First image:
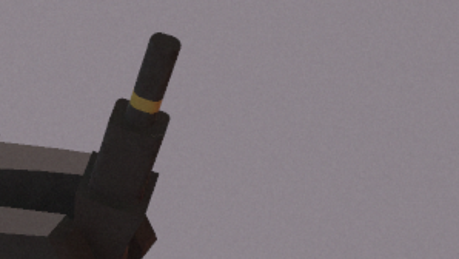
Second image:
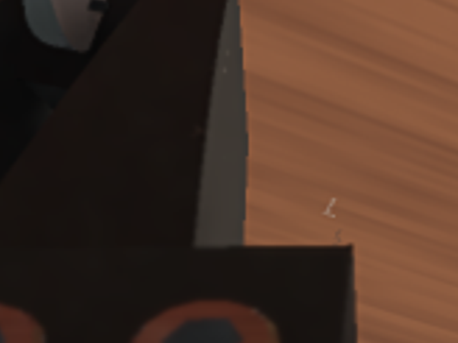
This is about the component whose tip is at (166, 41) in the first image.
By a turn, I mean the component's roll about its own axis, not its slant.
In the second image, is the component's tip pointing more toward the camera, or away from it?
Away
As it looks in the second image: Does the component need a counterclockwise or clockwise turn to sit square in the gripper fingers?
Counterclockwise
